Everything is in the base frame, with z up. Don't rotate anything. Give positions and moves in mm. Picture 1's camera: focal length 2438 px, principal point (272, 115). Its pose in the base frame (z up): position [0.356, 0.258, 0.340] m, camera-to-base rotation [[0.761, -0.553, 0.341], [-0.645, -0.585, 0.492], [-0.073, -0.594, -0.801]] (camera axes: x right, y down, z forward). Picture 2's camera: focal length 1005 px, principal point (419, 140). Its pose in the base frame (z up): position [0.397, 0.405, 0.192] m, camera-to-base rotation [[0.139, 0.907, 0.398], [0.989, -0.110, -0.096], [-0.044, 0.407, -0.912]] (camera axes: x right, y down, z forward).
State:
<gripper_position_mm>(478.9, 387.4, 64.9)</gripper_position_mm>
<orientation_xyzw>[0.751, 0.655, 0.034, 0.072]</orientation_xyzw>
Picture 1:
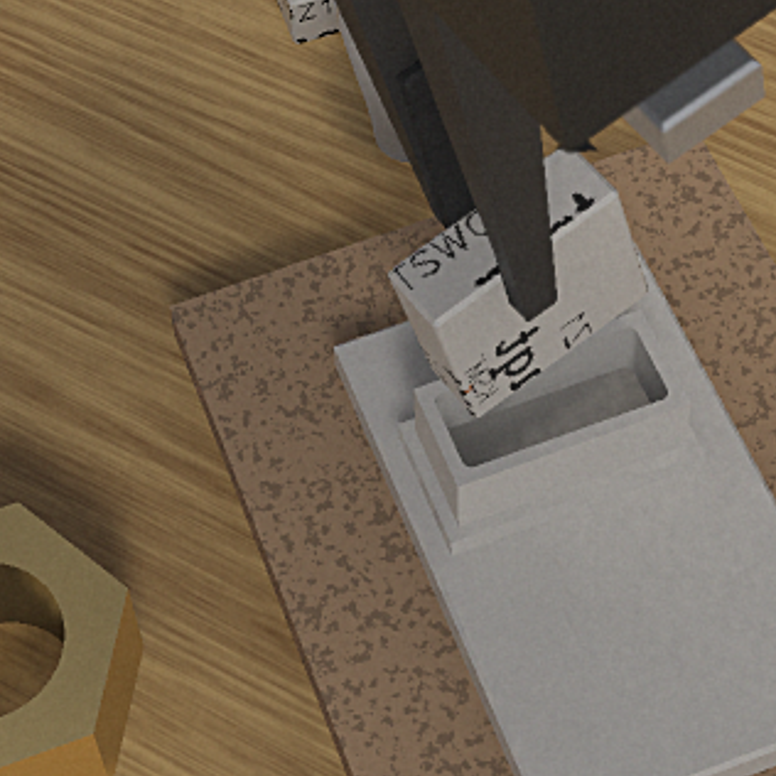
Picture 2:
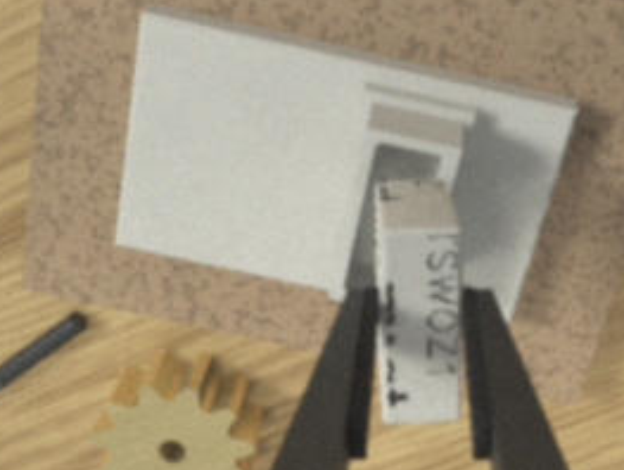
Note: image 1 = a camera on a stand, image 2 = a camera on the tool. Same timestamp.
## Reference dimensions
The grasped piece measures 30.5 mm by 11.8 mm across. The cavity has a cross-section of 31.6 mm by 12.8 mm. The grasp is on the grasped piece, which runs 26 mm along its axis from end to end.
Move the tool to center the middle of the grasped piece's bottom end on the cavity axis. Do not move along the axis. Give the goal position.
(477.8, 383.6, 64.9)
